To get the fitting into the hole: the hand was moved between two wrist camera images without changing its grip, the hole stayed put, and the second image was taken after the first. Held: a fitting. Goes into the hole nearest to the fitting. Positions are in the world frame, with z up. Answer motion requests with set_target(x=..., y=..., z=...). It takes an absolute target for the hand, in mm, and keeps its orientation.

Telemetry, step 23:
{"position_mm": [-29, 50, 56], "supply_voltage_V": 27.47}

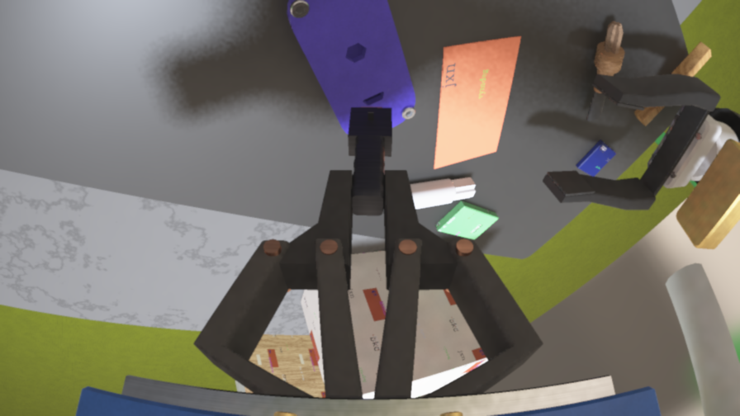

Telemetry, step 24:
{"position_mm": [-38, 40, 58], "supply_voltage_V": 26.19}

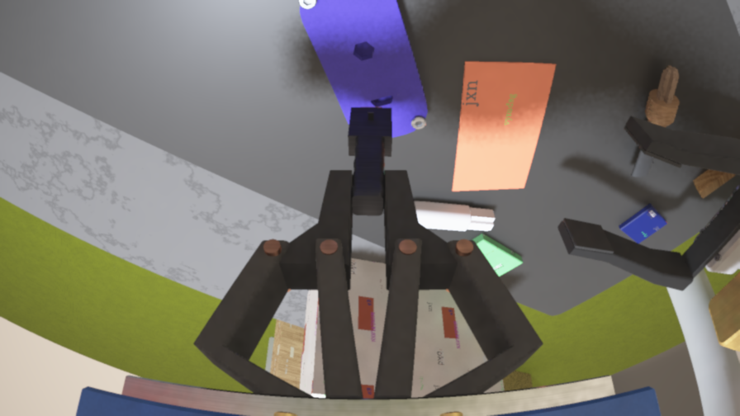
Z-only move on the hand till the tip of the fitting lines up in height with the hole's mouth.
set_target(x=-38, y=40, z=48)

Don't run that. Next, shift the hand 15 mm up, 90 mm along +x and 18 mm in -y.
set_target(x=52, y=22, z=73)

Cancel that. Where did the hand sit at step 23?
[-29, 50, 56]
